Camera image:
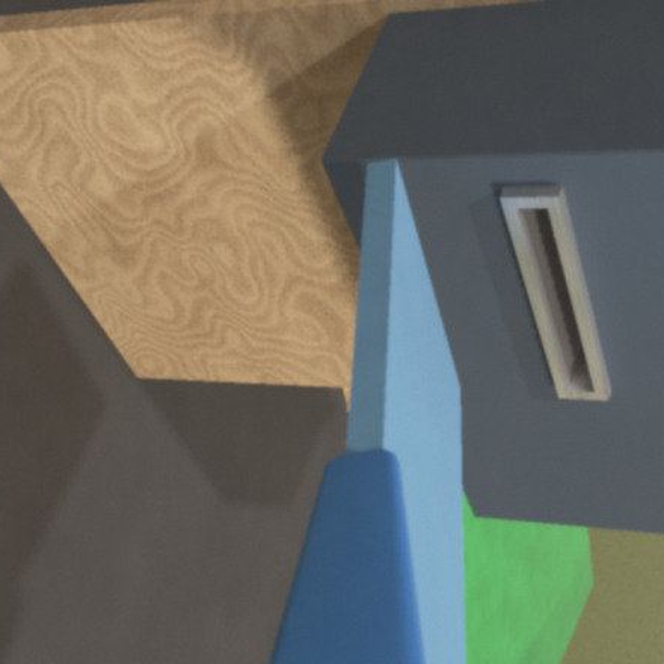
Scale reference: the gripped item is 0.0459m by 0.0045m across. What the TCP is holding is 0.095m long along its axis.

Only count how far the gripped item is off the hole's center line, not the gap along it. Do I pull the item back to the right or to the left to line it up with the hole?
right

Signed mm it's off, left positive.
24.2 mm

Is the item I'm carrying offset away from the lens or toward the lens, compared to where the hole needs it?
It's offset toward the lens.

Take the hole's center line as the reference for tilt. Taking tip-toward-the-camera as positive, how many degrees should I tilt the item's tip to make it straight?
16 degrees

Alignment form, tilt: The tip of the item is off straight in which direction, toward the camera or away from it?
The tip is off straight by 16° away from the camera.

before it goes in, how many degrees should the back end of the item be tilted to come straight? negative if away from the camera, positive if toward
-16°

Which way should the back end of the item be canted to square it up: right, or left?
It should be canted left.

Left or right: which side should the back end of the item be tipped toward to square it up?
Left
